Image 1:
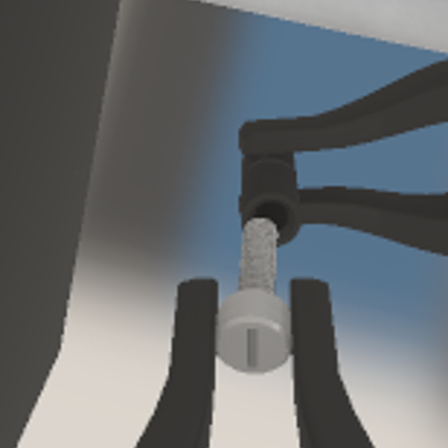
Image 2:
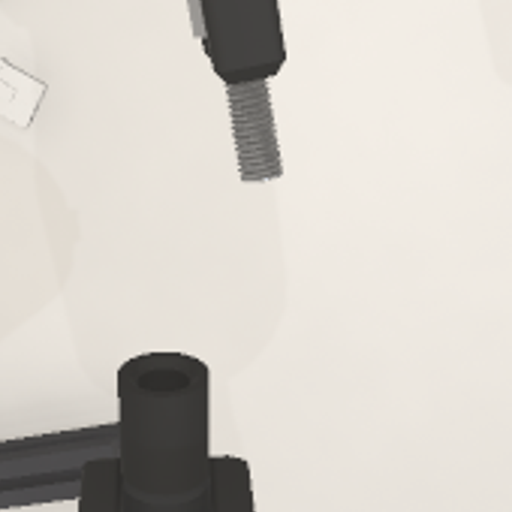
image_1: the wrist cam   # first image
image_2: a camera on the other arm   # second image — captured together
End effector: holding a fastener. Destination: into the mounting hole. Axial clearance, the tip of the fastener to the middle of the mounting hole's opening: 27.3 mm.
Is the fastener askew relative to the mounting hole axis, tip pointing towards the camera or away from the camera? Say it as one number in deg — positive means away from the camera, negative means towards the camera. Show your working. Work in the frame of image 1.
If it were straight, the fastener would be seen about 31° from end-on
It's seen about 40° from end-on
Its back end leans 40 - 31 = 9° away from the camera, so its tip points towards the camera
Final answer: -9

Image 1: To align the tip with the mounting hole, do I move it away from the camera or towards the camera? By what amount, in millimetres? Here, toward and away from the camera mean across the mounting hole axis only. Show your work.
Image 1: tip at (260, 230), mounting hole at (271, 220)
Image 2: tip at (261, 177), mounting hole at (163, 373)
Let g be the gap along the axis, d the offset away from image 1's camera, and s the offset to the right in image 1
s ≈ -2.1 mm
In image 1 it looks 1.7 mm out along the axis: 0.5 g + 0.87 d + 0.01 s = 1.7
In image 2 it looks 25.3 mm out along the axis: 0.88 g - 0.02 d - 0.48 s = 25.3
Solving: g = 27.3 mm, d = -13.7 mm
Final answer: 13.7 mm away
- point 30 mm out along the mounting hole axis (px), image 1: (275, 308)
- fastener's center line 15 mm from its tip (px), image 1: (256, 294)
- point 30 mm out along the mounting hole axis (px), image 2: (159, 165)
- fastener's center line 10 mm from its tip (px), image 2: (249, 104)
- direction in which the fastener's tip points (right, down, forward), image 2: [0.19, 0.96, 0.20]
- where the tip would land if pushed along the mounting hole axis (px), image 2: (259, 362)
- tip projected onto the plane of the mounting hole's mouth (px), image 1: (258, 161)
